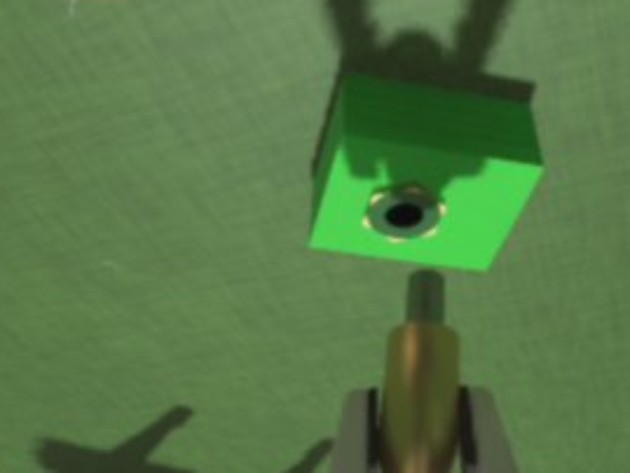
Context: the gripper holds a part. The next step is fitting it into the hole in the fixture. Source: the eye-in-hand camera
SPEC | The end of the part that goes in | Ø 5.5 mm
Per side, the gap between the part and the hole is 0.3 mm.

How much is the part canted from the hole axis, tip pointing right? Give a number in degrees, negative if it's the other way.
4
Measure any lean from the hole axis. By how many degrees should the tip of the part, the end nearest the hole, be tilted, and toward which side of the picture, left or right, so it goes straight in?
4° to the left
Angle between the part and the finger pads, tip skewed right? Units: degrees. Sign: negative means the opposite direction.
4
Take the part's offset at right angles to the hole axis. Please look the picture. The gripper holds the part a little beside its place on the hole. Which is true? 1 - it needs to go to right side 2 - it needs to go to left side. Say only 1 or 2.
2
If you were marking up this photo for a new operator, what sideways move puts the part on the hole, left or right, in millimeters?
Left, 3 mm
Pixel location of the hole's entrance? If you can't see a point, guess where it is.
[404, 215]
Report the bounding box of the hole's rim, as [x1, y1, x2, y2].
[384, 202, 423, 228]
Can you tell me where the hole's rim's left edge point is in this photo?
[384, 216]
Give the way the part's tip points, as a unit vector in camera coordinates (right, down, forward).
[0.13, -0.65, 0.75]
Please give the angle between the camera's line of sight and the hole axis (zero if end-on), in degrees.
50
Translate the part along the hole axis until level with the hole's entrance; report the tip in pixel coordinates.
[423, 215]
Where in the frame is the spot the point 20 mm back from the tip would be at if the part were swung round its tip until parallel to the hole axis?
[432, 399]
